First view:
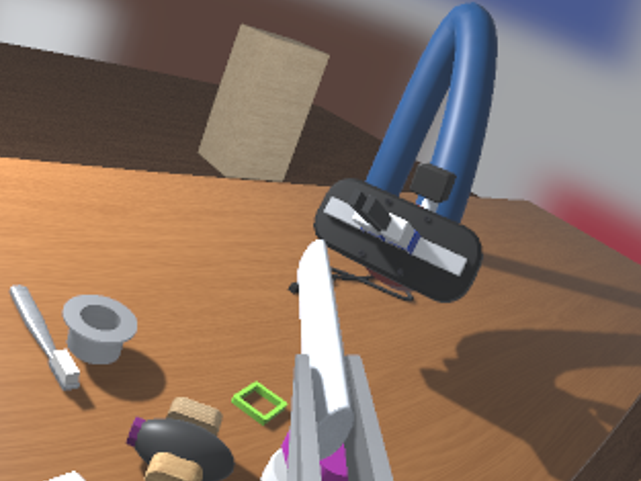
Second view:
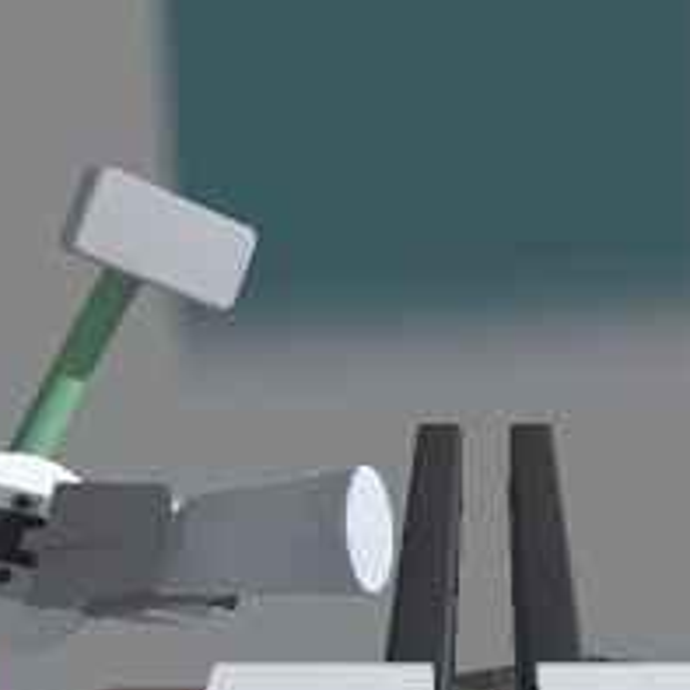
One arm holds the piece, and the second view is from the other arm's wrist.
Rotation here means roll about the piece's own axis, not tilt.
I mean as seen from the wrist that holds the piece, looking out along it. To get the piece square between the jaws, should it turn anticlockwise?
Yes

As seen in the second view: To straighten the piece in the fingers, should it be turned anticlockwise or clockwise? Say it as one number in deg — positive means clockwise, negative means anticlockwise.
17
